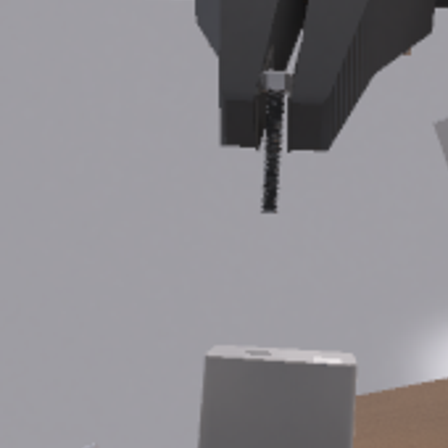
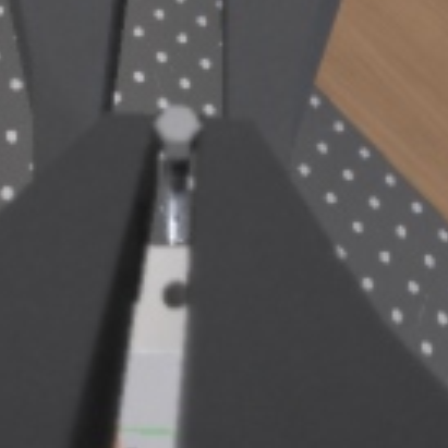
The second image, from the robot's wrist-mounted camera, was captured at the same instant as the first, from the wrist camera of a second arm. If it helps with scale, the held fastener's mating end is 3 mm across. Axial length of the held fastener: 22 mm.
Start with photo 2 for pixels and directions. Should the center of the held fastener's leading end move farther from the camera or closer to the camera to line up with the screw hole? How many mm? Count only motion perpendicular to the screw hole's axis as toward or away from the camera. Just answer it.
farther, 2 mm
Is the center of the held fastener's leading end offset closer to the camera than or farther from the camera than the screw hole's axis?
closer
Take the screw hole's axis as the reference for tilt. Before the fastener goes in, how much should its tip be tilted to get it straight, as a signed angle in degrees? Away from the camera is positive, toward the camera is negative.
+3°
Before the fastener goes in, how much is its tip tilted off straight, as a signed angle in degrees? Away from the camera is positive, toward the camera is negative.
-3°
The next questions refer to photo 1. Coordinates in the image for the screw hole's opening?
[258, 352]
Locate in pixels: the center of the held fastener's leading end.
[269, 213]
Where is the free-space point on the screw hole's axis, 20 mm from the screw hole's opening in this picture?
[267, 217]
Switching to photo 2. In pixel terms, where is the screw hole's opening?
[175, 294]
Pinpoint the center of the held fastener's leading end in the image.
[175, 232]
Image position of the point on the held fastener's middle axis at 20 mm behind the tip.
[177, 134]
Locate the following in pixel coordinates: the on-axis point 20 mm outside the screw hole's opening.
[176, 219]
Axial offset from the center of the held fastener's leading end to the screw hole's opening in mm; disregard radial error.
21 mm
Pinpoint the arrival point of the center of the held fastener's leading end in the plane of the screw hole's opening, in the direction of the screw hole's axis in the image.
[174, 309]
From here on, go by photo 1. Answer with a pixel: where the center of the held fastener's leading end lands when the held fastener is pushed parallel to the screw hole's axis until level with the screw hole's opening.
[259, 351]
